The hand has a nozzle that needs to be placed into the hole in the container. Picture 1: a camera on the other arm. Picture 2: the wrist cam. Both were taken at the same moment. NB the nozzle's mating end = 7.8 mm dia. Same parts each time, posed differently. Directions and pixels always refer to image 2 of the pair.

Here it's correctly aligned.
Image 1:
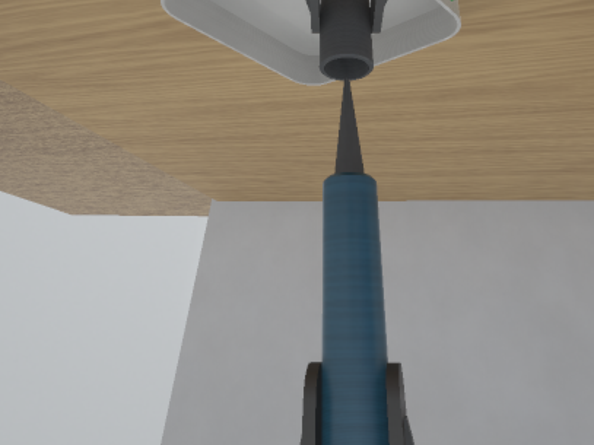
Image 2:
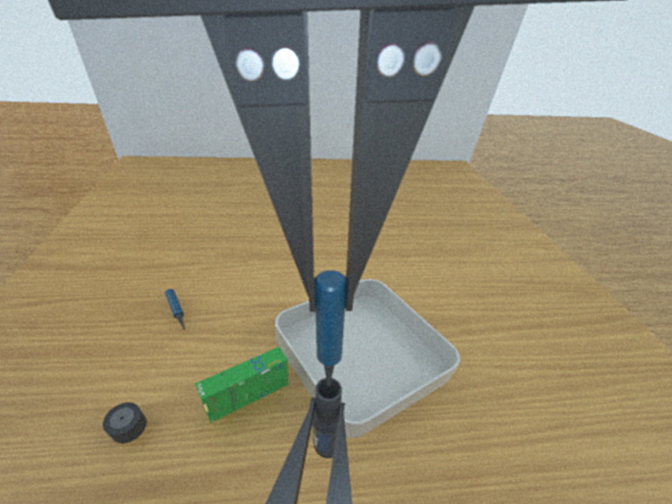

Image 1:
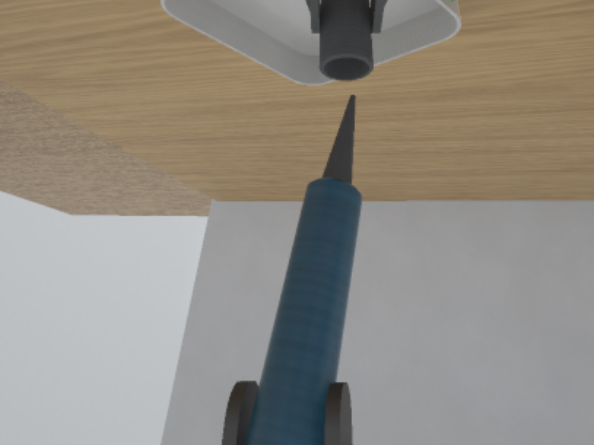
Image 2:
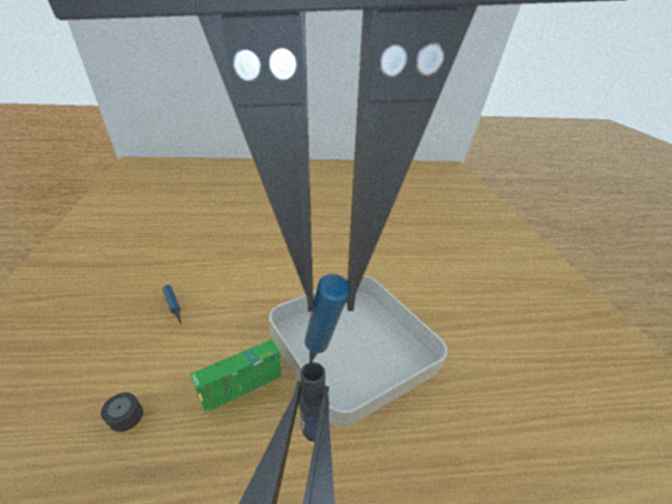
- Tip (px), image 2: (310, 362)
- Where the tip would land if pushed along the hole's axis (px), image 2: (310, 370)
